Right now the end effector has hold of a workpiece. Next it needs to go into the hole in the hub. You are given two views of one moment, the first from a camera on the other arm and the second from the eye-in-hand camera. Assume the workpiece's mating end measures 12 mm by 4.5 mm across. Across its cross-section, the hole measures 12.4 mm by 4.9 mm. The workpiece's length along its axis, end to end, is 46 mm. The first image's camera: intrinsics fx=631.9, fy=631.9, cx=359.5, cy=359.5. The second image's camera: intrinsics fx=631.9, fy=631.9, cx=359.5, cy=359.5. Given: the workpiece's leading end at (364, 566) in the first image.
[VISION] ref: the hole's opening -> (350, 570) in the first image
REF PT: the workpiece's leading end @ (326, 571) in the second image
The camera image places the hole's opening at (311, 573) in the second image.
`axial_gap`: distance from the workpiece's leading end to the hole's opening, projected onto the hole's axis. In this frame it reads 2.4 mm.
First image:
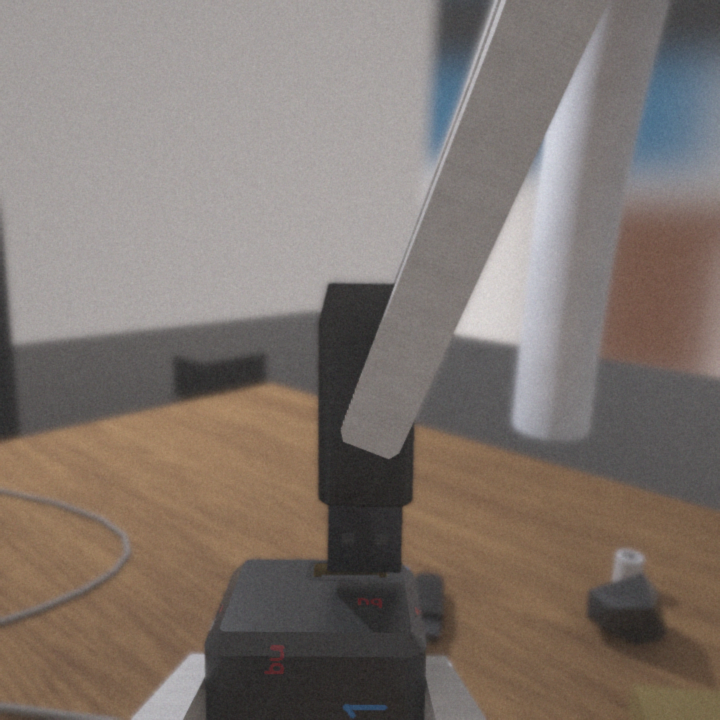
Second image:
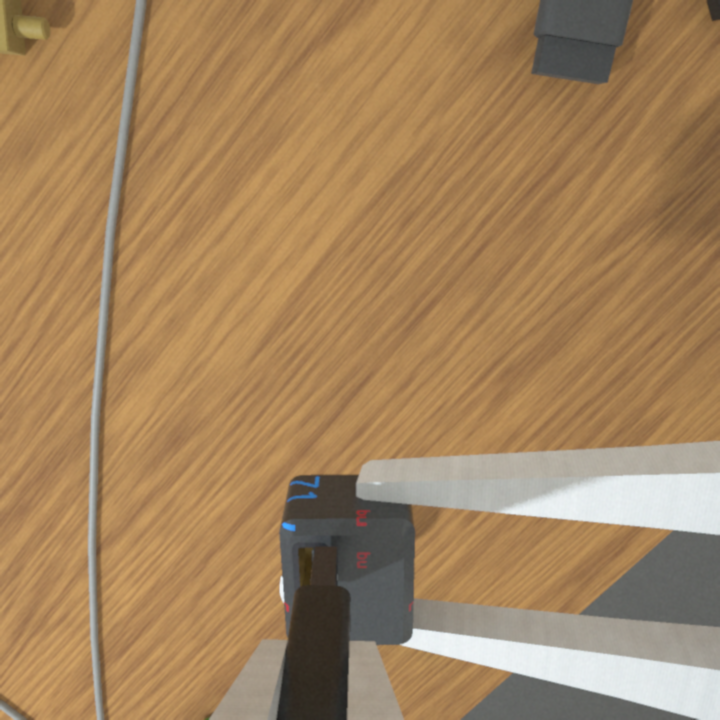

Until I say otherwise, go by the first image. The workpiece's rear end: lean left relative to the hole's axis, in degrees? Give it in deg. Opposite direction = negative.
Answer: 0
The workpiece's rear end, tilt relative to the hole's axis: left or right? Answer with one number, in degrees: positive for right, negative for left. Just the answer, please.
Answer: 0
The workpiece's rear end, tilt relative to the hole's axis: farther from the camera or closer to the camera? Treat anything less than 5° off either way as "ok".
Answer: ok
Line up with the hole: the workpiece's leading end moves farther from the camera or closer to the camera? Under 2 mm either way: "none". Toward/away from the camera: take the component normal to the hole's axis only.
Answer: Farther
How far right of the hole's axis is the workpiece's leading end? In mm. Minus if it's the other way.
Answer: 2
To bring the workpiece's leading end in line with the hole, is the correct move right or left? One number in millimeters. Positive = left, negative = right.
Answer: 2
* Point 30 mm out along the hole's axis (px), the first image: (352, 396)
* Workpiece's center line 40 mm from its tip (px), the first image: (367, 322)
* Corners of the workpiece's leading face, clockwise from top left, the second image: (314, 545), (338, 545), (337, 596), (314, 596)
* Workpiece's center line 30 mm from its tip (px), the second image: (315, 707)
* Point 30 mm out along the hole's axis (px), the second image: (296, 705)
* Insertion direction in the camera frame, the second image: [0.00, -0.36, 0.93]
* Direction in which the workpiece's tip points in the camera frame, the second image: [0.00, -0.36, 0.93]
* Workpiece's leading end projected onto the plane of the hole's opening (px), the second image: (326, 563)
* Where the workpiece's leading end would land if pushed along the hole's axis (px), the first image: (364, 579)
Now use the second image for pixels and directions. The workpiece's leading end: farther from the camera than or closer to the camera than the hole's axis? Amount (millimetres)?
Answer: Closer, 3 mm
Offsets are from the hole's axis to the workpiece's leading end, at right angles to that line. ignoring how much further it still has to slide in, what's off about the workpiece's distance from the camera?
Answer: it's too close
